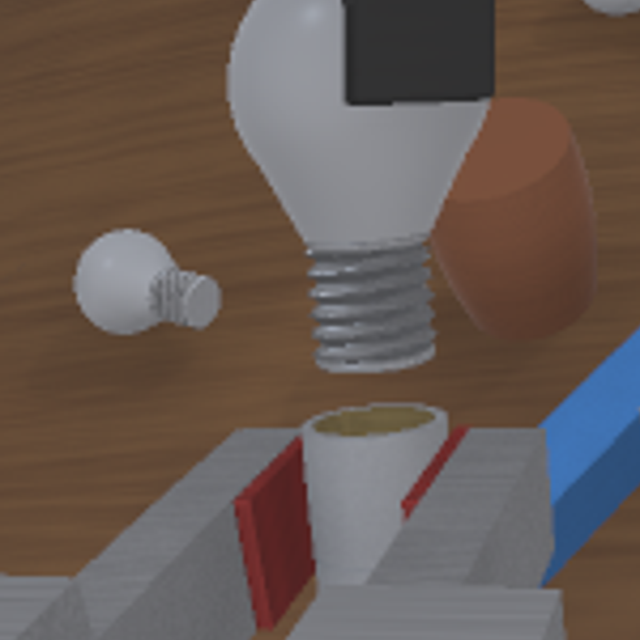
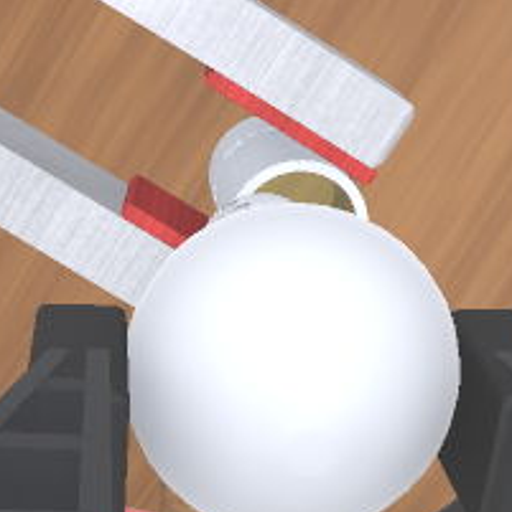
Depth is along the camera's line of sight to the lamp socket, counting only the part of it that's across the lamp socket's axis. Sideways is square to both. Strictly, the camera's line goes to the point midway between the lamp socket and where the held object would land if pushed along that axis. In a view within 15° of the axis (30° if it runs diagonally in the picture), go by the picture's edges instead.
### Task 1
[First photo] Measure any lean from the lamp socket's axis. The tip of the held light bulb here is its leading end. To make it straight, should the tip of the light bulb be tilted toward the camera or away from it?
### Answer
The tip should be tilted 3° toward the camera.
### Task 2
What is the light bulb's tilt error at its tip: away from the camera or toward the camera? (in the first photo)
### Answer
The tip is off by 3° away from the camera.
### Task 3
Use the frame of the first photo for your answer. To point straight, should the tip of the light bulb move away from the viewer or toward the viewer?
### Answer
toward
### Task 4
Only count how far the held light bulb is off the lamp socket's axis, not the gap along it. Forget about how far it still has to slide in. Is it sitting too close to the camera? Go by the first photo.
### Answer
Yes
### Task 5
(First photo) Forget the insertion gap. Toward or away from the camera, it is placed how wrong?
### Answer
Too much toward the camera
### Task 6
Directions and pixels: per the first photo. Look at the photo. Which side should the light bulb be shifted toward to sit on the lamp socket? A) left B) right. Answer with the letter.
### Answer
A
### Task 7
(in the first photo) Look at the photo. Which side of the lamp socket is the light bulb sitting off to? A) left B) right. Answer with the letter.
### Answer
B
